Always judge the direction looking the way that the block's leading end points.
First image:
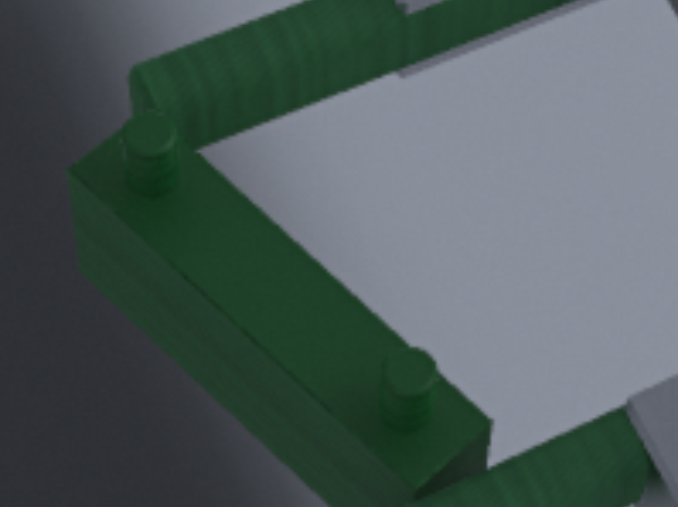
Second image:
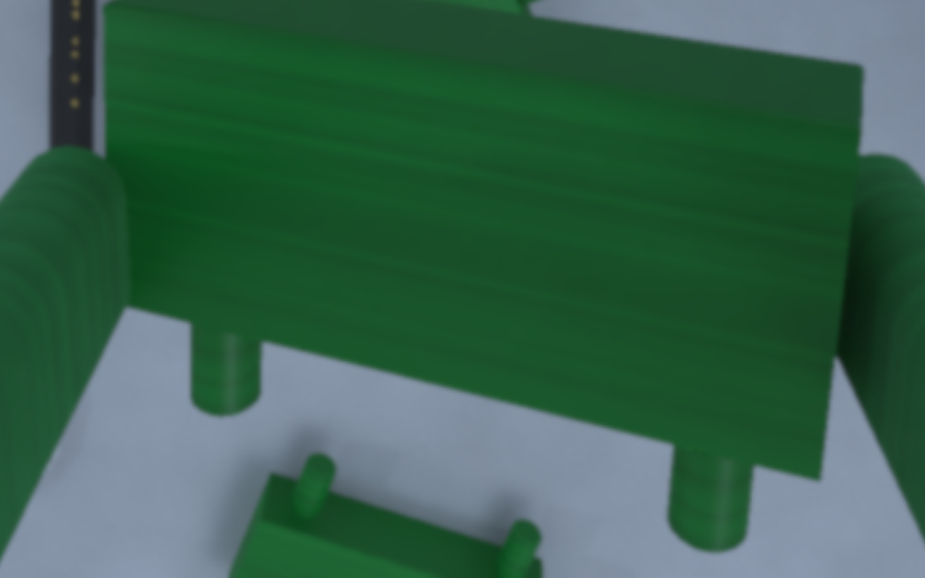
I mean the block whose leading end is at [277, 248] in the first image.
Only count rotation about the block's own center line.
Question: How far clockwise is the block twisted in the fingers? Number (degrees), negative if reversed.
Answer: 18
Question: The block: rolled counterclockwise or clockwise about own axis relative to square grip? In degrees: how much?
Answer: Clockwise, 18 degrees
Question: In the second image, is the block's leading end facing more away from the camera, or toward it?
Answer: Away
